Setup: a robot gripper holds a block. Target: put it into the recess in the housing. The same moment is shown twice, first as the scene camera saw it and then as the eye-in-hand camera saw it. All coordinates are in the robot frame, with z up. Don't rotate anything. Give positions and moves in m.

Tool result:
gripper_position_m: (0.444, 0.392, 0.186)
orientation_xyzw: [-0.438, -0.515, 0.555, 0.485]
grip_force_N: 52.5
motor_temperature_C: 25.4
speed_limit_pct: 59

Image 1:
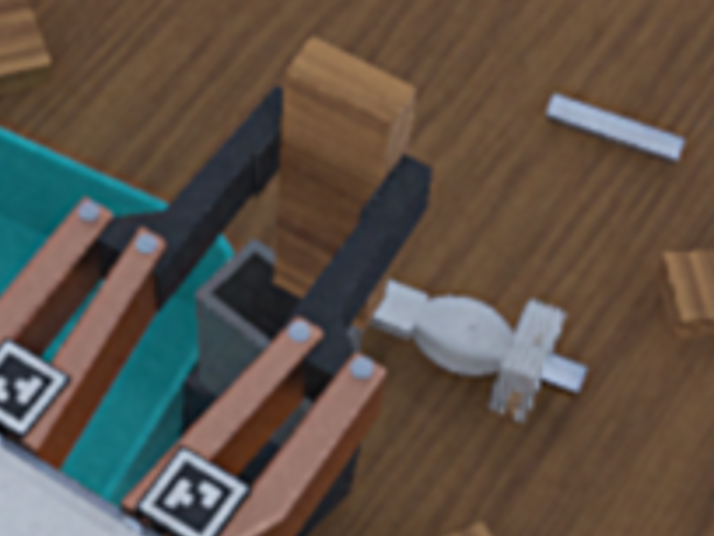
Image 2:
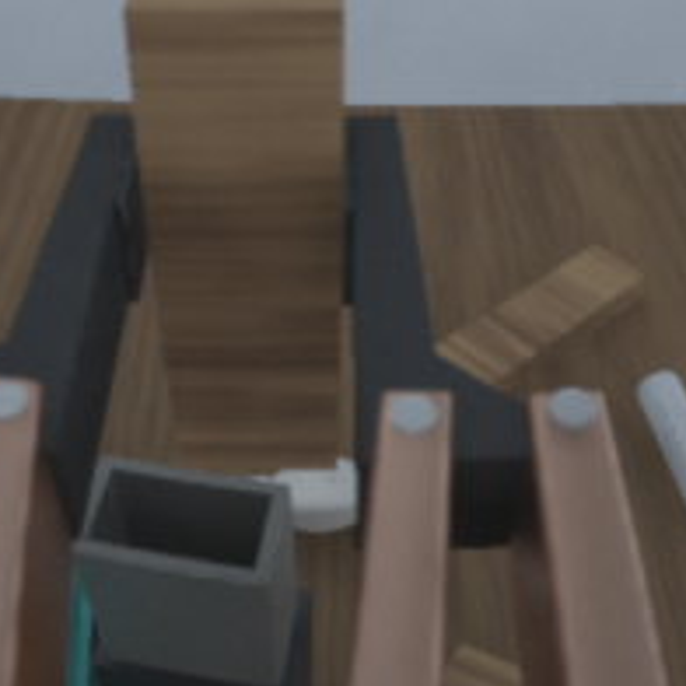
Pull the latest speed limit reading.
59%
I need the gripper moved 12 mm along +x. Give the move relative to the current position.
(0.012, 0.000, 0.000)
